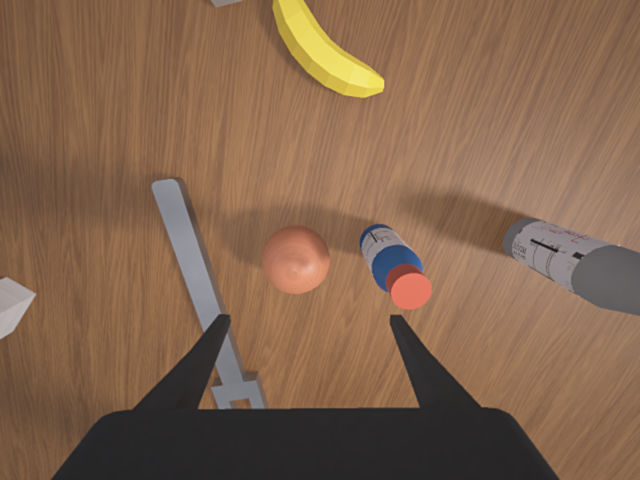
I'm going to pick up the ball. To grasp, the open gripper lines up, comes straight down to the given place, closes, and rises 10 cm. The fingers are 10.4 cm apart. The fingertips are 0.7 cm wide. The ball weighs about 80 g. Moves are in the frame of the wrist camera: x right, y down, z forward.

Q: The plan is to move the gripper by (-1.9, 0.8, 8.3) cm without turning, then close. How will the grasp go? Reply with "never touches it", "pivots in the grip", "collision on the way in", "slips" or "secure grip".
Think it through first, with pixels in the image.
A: Open fingertips: (238, 301) and (347, 302)
Their height above the table: 4.1 cm
Way in: clear.
Between the pads: nothing. They close 0.6 cm to the side of it.
Answer: never touches it
